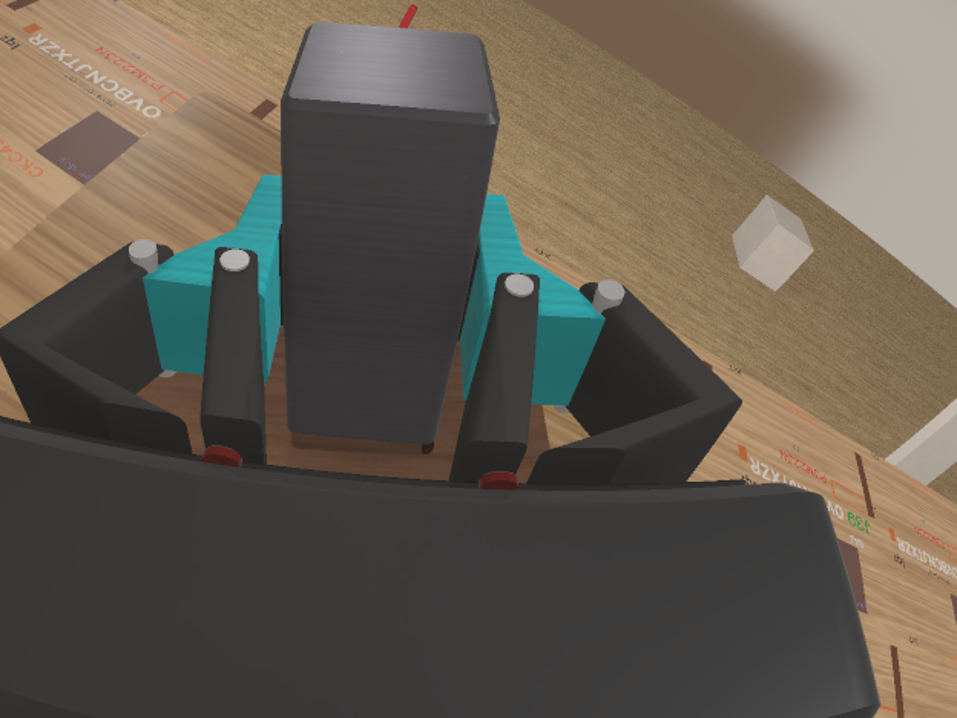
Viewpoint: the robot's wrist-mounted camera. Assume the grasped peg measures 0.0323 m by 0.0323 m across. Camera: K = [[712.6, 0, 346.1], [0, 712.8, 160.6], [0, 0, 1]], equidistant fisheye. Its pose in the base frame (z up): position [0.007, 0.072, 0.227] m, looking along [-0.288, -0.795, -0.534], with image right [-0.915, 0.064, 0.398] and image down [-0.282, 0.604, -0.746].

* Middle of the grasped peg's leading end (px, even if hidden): [365, 385]
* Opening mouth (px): [363, 395]
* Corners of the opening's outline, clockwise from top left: [299, 340], [428, 346], [434, 454], [289, 448]
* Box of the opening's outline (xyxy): [289, 340, 434, 454]
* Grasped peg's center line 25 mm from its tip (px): [372, 309]
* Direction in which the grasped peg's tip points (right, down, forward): [-0.04, 0.84, 0.54]
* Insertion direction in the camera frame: [-0.05, 0.82, 0.57]
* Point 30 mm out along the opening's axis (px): [372, 311]
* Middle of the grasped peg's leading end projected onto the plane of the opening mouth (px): [363, 404]

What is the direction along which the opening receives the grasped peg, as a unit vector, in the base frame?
[-0.35, 0.04, -0.93]

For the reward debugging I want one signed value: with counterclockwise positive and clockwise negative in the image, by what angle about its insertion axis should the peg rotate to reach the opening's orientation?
3°

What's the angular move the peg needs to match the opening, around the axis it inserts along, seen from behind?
3 degrees counterclockwise

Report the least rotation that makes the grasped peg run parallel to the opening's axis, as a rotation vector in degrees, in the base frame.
[-2, 0, 1]

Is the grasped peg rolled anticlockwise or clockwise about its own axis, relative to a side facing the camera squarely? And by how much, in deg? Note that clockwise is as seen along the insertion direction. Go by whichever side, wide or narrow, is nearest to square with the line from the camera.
0 deg

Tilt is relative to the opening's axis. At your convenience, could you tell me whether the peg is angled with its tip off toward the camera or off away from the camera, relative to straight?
Toward

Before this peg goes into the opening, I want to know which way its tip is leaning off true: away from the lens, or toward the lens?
Toward the lens

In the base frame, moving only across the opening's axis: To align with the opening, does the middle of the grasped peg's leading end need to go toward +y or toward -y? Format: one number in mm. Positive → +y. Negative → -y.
-2.8

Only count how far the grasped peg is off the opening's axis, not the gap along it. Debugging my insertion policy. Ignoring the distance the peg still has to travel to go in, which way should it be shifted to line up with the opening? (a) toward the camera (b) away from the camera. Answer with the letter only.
b

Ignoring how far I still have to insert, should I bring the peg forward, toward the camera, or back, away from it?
I should bring it back.

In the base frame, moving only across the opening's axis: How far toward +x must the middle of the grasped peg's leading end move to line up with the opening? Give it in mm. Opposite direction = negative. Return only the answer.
-0.3

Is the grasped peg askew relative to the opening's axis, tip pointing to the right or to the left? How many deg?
0 deg
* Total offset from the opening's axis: 2.8 mm
